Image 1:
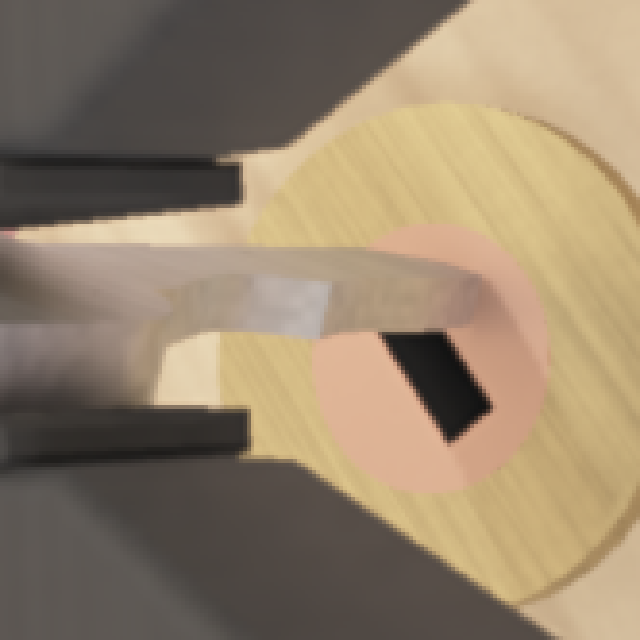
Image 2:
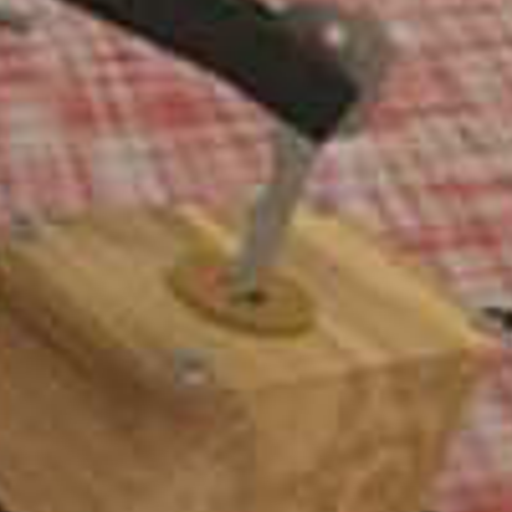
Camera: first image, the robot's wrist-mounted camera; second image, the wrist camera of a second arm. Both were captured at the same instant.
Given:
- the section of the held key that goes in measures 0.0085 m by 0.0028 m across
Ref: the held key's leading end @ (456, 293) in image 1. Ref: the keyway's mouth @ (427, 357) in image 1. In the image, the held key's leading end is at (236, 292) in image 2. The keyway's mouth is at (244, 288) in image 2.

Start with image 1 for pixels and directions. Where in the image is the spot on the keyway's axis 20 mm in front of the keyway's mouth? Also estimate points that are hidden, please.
(206, 335)
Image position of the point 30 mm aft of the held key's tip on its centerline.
(71, 296)
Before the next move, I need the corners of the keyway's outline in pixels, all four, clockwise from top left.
(361, 309), (406, 270), (496, 408), (448, 446)
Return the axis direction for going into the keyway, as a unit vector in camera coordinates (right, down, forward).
[0.66, 0.09, 0.74]
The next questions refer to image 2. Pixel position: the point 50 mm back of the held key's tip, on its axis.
(340, 21)
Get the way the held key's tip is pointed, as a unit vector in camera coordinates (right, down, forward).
[-0.35, 0.83, 0.44]
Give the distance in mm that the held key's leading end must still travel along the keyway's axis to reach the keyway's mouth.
0.3 mm
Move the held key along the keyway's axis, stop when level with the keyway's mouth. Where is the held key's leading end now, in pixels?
(236, 294)
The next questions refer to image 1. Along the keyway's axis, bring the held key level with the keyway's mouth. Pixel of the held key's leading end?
(460, 294)
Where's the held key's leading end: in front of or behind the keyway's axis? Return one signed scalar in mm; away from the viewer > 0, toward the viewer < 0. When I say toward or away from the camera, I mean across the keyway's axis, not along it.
-1.5
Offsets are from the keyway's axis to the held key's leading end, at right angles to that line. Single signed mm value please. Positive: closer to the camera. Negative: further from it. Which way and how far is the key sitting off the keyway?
1.5
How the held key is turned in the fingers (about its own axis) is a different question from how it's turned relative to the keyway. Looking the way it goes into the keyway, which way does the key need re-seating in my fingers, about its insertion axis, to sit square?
Counterclockwise
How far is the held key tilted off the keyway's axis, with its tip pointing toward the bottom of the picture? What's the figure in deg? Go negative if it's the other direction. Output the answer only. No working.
-5
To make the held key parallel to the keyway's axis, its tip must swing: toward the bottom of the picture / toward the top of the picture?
down
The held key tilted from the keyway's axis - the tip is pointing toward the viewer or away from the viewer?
toward
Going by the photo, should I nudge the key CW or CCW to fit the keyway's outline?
Nudge it 36° CW.
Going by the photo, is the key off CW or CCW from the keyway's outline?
It's off 36° CCW.
